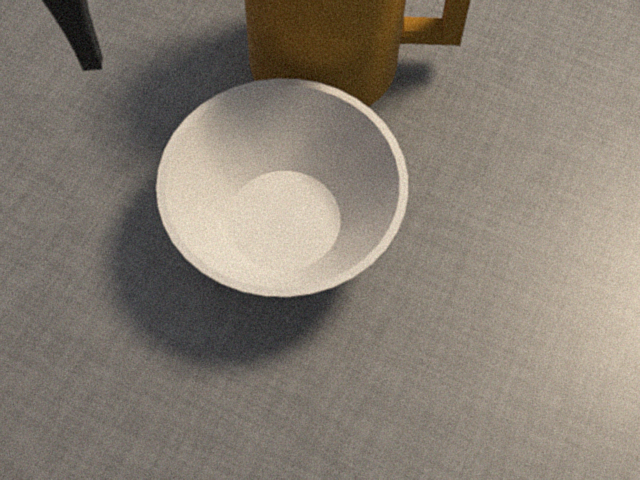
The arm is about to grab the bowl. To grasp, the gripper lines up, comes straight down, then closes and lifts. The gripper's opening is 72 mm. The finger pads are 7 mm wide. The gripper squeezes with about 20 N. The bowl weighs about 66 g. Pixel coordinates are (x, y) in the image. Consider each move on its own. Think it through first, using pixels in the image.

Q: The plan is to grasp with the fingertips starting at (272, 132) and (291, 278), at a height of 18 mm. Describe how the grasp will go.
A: Way in: a finger hits the bowl at (264, 105).
Answer: A finger hits the bowl on the way in.

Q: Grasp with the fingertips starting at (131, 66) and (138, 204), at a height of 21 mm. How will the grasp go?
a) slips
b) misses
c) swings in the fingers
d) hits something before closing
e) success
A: Way in: clear.
Between the pads: nothing. They close 7 mm to the side of it.
Answer: b
